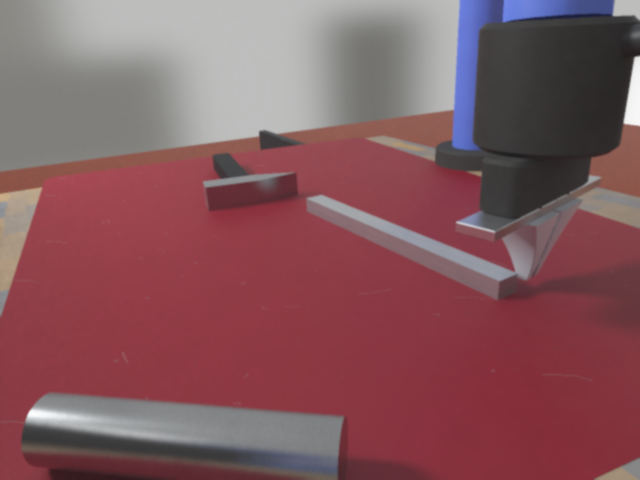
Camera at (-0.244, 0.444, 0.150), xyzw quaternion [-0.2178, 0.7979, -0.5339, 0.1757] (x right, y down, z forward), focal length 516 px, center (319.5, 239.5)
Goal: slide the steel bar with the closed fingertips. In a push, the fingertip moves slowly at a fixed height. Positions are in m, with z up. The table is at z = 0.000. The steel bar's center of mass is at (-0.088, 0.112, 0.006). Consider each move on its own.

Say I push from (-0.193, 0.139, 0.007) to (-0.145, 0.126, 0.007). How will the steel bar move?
It slides along with almost no turn.

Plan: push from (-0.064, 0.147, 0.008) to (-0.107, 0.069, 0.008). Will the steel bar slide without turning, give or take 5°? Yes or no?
No

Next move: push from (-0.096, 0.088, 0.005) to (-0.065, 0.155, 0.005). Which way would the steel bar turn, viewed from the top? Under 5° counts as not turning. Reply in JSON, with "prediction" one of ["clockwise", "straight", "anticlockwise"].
{"prediction": "anticlockwise"}

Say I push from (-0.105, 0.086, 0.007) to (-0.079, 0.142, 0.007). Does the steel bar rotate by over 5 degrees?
Yes

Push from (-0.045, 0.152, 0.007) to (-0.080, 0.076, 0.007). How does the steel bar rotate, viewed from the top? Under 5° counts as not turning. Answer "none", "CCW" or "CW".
CW

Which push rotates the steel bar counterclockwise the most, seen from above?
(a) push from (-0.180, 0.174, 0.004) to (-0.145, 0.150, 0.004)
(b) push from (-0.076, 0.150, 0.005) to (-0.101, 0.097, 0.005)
(b)

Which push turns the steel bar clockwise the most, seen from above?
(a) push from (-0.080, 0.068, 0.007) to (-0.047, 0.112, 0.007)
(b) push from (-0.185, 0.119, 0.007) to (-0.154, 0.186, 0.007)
(b)
